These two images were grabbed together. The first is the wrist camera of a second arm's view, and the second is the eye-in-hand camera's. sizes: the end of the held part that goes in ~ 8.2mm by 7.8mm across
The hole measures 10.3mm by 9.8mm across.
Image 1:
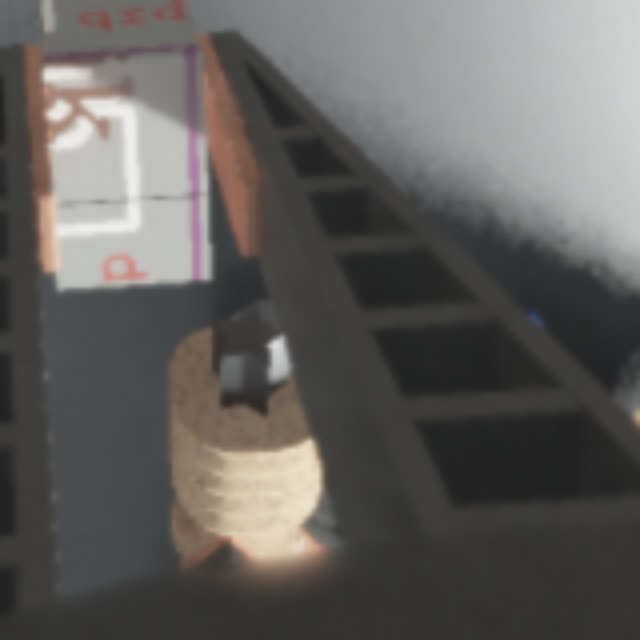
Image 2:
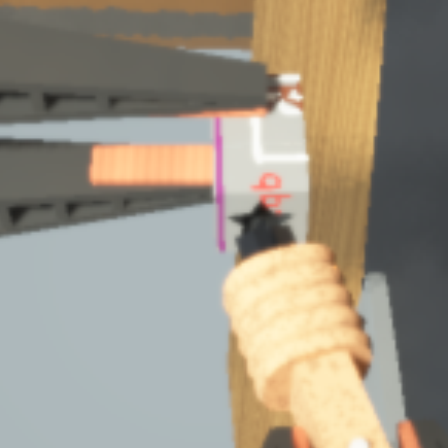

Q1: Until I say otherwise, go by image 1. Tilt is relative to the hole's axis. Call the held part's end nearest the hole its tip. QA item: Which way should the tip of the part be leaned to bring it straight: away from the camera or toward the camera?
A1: The tip should be leaned 15° away from the camera.
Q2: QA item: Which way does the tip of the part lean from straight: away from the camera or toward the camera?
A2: The tip leans 15° toward the camera.
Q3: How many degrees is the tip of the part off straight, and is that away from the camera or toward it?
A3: 15°, toward the camera
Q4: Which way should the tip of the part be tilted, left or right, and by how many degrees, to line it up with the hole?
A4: Left, 2 degrees
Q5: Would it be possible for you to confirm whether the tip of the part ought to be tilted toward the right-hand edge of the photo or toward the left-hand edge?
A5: It ought to be tilted toward the left-hand edge.
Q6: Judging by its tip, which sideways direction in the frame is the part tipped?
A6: Right
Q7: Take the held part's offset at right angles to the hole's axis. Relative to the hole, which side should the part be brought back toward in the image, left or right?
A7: Left
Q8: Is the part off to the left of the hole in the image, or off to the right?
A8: It's off to the right.
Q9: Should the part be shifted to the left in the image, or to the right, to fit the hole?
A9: It should be shifted to the left.
